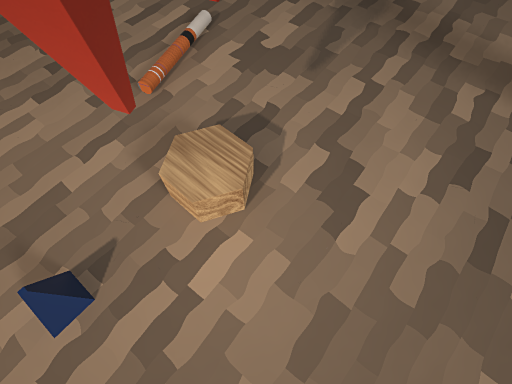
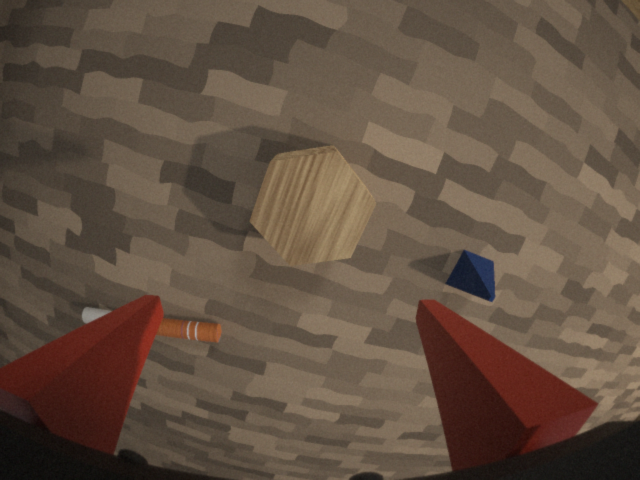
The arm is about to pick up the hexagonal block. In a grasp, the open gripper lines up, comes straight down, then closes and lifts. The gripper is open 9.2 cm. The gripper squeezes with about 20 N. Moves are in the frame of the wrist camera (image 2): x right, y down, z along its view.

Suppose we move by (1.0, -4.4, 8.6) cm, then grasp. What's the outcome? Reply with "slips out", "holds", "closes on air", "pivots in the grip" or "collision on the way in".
holds

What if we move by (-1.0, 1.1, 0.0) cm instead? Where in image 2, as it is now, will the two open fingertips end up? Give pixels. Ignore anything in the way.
(141, 330) and (389, 339)

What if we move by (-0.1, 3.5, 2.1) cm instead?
(187, 372) and (396, 377)

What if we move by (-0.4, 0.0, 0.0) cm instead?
(151, 304) and (405, 309)
